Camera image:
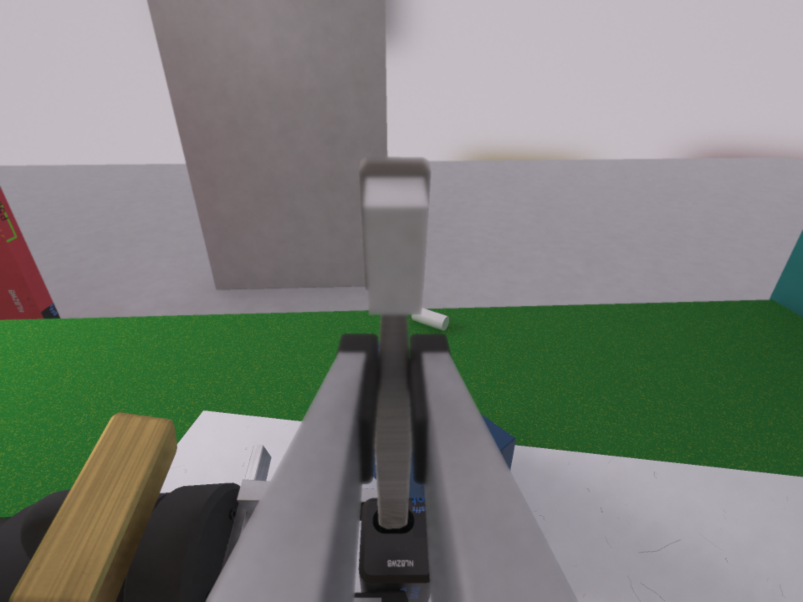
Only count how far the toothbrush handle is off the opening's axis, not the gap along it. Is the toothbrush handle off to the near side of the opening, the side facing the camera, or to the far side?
near
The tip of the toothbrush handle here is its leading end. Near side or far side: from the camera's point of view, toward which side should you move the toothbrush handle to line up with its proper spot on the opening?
Far side
